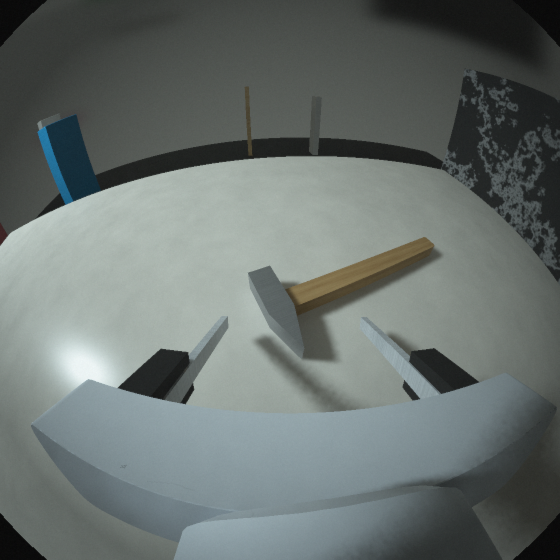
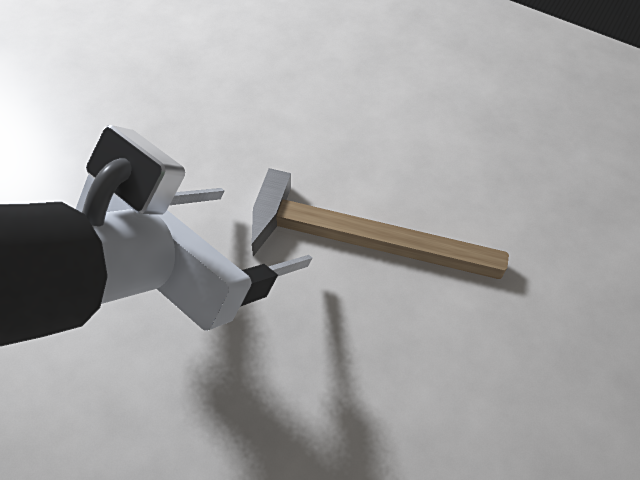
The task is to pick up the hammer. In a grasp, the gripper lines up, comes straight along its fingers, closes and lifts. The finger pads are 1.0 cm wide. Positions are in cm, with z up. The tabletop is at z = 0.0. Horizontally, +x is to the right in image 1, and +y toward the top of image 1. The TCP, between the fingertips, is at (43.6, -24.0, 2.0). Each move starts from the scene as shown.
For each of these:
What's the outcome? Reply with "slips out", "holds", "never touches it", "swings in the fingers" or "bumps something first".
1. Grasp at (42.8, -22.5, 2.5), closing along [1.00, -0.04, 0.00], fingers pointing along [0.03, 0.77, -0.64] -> slips out
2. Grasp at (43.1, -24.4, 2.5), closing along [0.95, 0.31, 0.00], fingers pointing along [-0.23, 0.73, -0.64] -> slips out
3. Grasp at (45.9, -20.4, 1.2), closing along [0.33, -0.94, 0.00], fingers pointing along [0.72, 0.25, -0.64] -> holds
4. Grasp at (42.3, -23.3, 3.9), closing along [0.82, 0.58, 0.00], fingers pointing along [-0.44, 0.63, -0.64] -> never touches it
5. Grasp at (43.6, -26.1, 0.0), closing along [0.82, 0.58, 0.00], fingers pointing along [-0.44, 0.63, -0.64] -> bumps something first
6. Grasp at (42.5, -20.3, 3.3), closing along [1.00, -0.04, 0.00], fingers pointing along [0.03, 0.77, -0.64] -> never touches it
